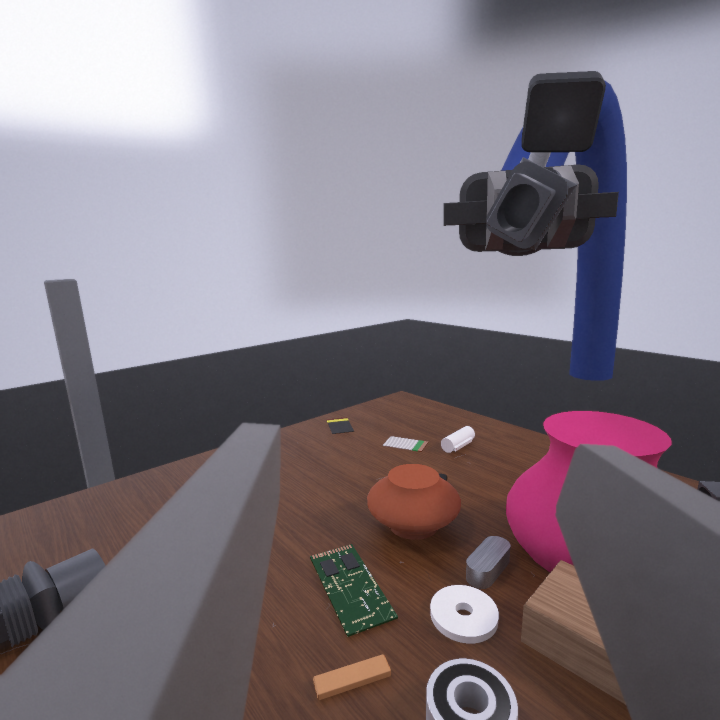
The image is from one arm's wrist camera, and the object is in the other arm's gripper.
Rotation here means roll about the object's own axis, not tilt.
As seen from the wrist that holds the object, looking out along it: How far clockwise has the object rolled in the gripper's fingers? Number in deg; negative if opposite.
-29

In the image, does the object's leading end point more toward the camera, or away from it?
toward
